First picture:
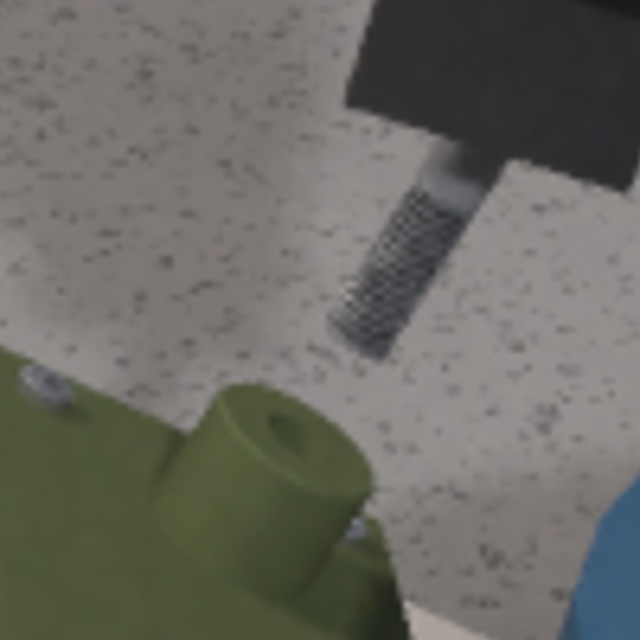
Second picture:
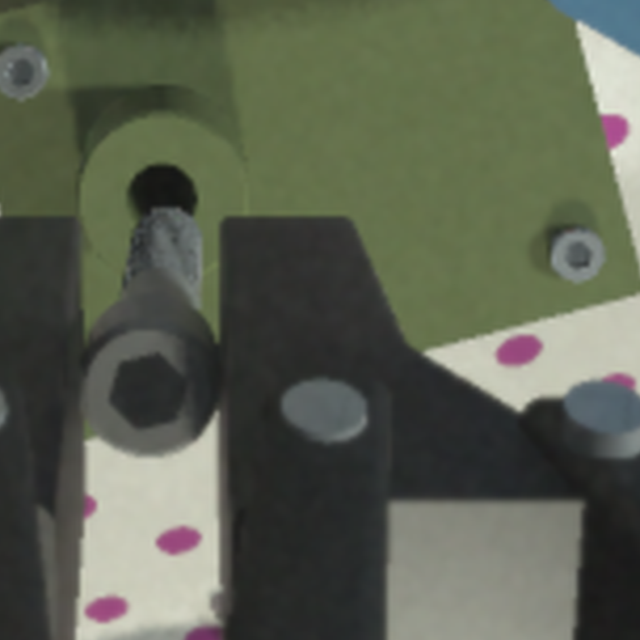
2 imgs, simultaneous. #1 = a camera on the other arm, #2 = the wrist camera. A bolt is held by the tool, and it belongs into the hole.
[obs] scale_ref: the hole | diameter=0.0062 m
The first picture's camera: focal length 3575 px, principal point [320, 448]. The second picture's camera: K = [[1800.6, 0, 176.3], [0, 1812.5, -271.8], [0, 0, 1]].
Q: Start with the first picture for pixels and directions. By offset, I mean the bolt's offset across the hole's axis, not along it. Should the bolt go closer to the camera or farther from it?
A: Farther
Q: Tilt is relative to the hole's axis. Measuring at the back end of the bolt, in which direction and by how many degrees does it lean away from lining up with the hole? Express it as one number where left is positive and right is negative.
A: +2°
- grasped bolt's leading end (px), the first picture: [354, 340]
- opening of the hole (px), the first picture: [299, 437]
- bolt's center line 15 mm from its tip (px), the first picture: [449, 189]
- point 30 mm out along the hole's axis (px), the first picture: [495, 146]
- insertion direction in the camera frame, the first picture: [-0.52, 0.77, 0.38]
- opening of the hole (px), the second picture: [161, 199]
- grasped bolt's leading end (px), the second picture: [167, 242]
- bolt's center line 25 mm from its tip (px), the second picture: [151, 362]
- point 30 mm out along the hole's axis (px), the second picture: [154, 315]
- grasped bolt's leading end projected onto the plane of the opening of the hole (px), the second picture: [168, 208]
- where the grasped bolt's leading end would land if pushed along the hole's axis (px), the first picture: [290, 435]
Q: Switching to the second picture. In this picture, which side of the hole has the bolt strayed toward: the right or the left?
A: It has strayed toward the right.
